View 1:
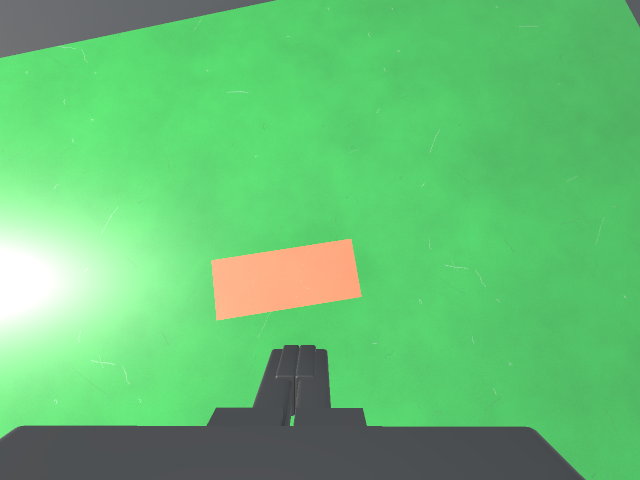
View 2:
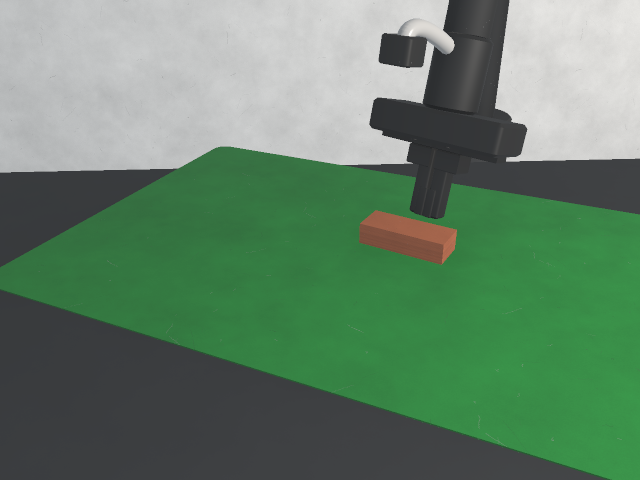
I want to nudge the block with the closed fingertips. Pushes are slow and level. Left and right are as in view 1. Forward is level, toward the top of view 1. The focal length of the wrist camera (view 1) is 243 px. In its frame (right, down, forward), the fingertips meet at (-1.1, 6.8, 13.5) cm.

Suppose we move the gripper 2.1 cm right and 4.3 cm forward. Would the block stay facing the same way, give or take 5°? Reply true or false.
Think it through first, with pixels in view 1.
The push goes from (299, 361) to (337, 283).
In view 1, it goes mostly up.
The center of mass is at (287, 278).
The push's line passes right of the center of mass.
Pushing up, right of the center of mass, turns it counterclockwise.
Answer: false

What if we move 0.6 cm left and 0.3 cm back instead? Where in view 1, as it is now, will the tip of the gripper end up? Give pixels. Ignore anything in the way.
(289, 366)

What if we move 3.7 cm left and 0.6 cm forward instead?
(233, 350)

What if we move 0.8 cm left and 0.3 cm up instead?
(284, 363)

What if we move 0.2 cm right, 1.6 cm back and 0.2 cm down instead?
(302, 391)
